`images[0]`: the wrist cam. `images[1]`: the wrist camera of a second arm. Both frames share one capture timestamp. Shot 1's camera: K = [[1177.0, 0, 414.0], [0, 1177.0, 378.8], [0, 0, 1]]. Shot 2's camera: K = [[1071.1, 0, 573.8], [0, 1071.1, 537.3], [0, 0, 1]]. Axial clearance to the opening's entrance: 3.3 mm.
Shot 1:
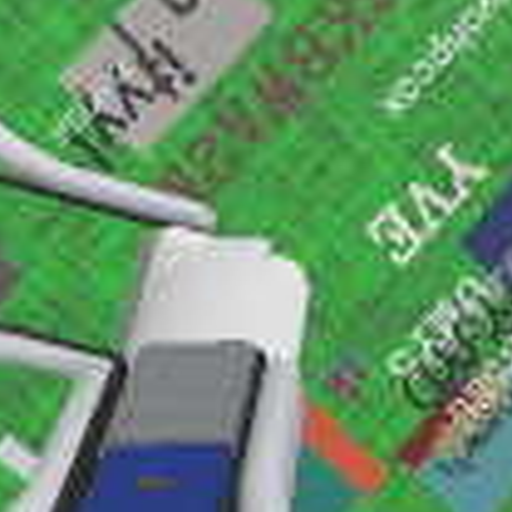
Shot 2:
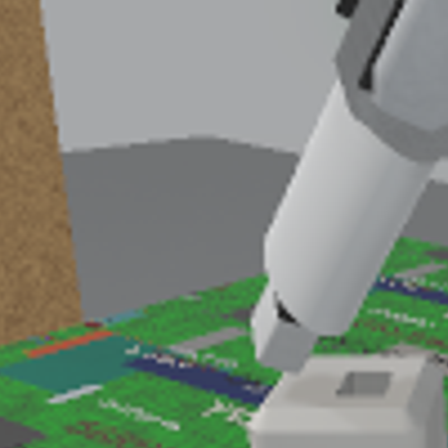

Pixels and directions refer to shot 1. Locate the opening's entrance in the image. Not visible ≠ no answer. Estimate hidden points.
(211, 325)
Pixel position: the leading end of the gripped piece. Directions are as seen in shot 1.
(240, 255)
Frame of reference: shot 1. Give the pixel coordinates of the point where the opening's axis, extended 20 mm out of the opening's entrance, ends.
(248, 336)
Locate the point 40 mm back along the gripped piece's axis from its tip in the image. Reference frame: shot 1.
(175, 479)
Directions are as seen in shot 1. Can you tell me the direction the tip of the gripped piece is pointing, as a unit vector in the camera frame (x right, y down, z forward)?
[0.01, -0.55, 0.84]
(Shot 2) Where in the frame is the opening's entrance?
(366, 383)
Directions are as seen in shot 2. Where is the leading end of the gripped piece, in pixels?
(274, 347)
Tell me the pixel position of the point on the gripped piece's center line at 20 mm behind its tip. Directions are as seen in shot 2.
(364, 166)
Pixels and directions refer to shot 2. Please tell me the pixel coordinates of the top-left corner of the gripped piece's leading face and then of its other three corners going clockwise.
(249, 318), (292, 331), (300, 377), (256, 365)
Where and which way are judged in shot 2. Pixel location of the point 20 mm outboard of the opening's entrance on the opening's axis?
(344, 160)
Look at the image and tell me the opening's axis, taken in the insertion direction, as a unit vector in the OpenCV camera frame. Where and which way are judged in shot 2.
[0.00, 0.88, 0.47]
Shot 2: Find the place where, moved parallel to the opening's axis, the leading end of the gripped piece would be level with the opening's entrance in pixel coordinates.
(279, 381)
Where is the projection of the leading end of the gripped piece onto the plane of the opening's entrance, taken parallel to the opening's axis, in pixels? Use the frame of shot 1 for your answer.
(234, 255)
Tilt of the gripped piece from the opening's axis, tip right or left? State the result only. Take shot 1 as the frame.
right
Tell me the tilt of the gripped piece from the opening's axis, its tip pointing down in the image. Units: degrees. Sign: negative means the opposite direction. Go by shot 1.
-27
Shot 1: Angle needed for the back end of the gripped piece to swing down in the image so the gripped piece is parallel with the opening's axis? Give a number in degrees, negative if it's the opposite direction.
-27
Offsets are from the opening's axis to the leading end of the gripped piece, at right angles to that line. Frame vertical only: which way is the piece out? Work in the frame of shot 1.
Toward the top
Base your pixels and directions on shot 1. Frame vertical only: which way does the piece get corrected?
Toward the bottom
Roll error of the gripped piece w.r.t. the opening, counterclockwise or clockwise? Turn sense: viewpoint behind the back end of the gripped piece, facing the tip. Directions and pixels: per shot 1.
counterclockwise
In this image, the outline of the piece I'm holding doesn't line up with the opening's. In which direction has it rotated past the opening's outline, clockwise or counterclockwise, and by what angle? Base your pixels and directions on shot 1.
Counterclockwise, 22°.
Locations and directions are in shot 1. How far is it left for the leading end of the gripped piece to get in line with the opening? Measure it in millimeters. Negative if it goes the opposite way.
2.7
